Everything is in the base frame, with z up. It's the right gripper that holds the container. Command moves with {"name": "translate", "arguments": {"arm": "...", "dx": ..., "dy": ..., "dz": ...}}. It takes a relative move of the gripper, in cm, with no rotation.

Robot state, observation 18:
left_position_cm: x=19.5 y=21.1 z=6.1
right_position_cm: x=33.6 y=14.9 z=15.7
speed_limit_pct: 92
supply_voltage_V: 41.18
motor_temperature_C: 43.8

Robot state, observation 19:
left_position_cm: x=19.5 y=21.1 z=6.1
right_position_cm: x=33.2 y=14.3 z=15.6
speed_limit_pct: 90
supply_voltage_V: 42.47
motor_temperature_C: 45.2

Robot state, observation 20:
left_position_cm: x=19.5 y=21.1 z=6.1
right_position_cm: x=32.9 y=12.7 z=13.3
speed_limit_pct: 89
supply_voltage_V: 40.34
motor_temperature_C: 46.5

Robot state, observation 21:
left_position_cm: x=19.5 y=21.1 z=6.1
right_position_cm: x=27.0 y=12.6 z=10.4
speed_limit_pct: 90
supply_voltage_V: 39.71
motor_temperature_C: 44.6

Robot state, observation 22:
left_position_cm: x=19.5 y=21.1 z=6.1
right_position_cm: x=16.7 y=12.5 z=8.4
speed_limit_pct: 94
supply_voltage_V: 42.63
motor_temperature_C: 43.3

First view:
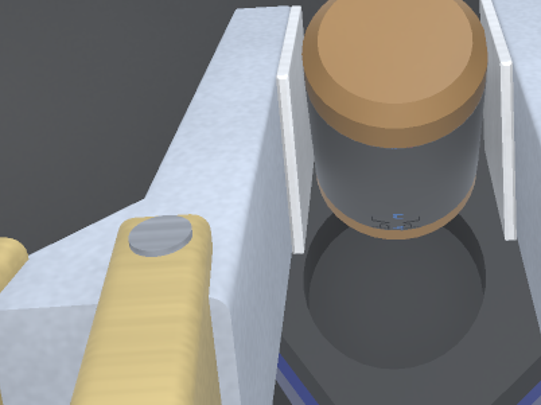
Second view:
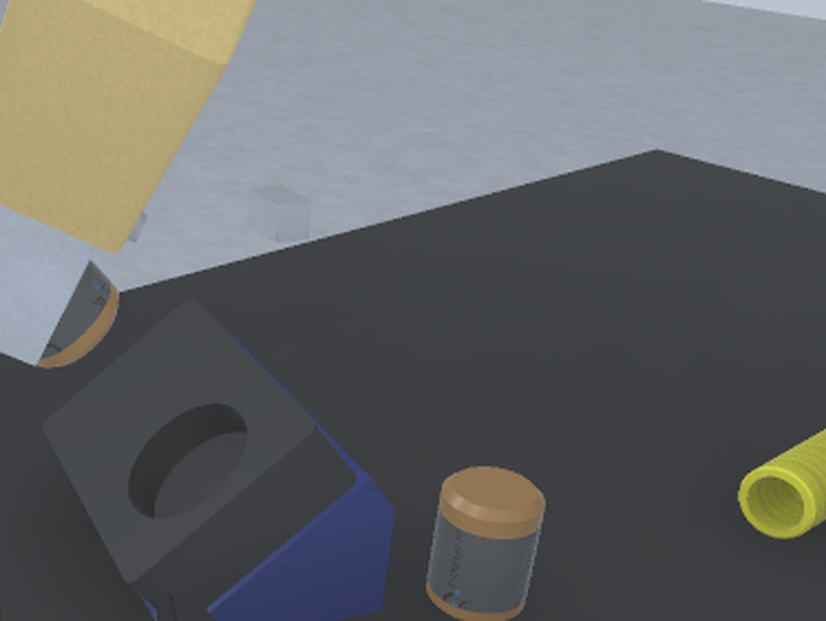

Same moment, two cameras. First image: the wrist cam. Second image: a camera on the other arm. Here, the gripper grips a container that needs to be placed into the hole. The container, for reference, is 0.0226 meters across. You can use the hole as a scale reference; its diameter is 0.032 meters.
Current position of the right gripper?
x=16.7 y=12.5 z=8.4
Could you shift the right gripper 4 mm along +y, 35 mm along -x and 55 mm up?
{"name": "translate", "arguments": {"arm": "right", "dx": -3.5, "dy": 0.4, "dz": 5.5}}
